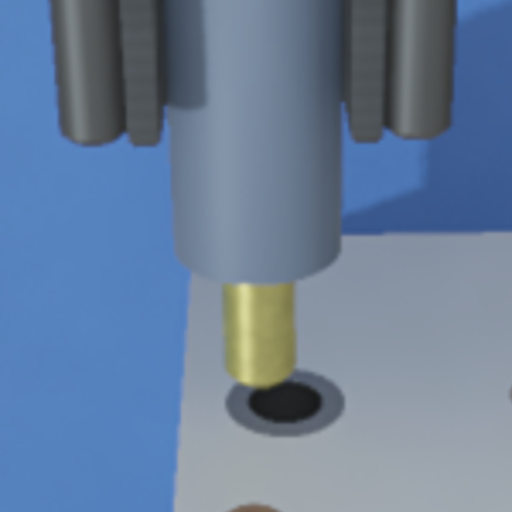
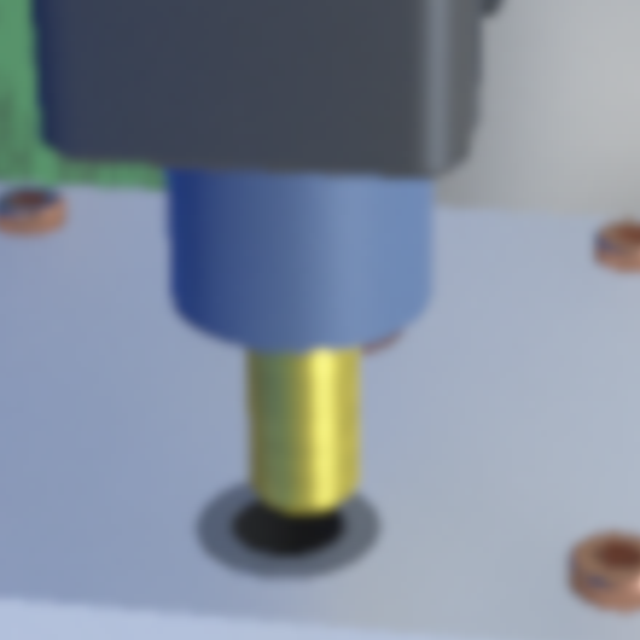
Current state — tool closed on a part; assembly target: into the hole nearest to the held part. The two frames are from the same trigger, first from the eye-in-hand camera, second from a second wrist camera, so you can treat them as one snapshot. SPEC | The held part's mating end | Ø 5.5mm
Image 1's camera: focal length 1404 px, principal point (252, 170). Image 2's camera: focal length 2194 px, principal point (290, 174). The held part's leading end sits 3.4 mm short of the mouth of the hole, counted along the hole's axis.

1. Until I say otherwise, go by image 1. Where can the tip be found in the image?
(260, 373)
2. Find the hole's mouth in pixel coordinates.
(285, 401)
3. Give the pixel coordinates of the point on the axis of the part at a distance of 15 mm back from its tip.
(256, 195)
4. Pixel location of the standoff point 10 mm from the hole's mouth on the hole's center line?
(284, 289)
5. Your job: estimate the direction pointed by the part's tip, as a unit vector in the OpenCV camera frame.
[0.02, 0.91, 0.41]
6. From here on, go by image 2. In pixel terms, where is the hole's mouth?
(288, 525)
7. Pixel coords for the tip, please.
(304, 490)
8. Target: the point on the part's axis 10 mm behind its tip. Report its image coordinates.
(301, 308)
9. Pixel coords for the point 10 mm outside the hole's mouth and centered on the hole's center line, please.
(285, 350)
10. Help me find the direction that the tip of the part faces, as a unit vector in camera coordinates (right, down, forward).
[0.02, 0.91, 0.41]
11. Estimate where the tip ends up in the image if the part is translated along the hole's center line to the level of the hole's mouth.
(305, 549)
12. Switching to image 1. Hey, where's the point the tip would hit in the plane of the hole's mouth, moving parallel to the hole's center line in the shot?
(260, 410)
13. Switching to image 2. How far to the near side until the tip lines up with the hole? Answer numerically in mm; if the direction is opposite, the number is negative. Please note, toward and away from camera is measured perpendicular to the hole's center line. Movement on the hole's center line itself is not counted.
-2
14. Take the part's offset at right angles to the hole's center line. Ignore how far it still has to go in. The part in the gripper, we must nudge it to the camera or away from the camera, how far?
Away from the camera, 2 mm.
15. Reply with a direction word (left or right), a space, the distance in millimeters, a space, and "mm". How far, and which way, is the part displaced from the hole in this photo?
right 1 mm
